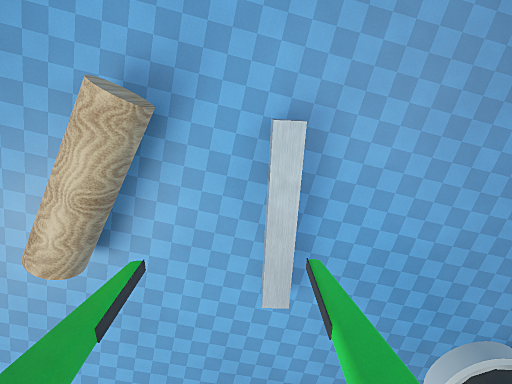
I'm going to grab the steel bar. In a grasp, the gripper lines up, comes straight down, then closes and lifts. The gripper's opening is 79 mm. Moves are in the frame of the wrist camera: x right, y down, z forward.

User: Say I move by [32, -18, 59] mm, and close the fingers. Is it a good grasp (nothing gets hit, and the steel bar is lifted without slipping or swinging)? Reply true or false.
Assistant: true

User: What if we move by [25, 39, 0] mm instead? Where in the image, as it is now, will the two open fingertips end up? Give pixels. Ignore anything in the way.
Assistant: [195, 344] and [356, 342]

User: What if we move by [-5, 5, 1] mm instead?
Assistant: [135, 275] and [295, 273]

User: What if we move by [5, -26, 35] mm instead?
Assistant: [175, 206] and [303, 206]

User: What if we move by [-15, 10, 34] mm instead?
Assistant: [144, 265] and [272, 264]

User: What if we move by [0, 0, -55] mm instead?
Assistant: [64, 318] and [342, 315]

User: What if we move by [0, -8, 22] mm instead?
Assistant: [160, 241] and [299, 240]

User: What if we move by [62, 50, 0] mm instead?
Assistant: [271, 366] and [430, 363]
